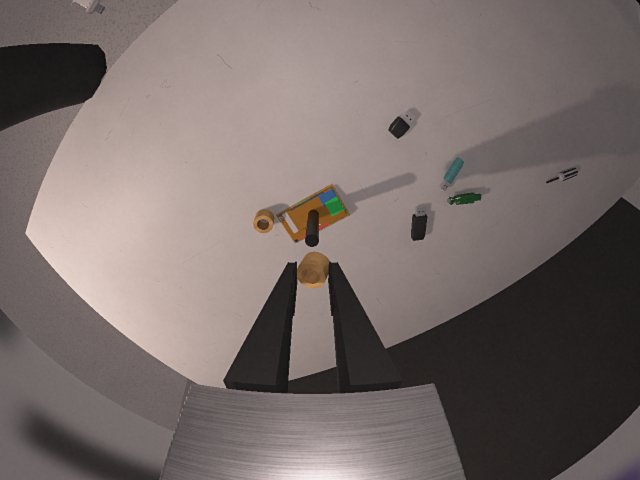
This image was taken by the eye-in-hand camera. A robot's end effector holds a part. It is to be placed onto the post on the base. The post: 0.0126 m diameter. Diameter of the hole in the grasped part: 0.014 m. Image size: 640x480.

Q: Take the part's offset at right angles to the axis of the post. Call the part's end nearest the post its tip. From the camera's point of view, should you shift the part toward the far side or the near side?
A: The near side

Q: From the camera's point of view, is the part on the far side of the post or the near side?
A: The far side

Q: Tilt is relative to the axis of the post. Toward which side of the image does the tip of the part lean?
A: Right

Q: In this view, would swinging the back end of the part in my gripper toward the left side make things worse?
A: Yes

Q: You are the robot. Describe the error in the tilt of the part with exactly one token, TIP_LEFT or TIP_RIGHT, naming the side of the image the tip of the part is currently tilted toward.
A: TIP_RIGHT

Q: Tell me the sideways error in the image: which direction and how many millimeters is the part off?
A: Right, 4.8 mm

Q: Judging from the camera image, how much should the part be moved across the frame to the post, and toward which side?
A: 4.8 mm toward the left
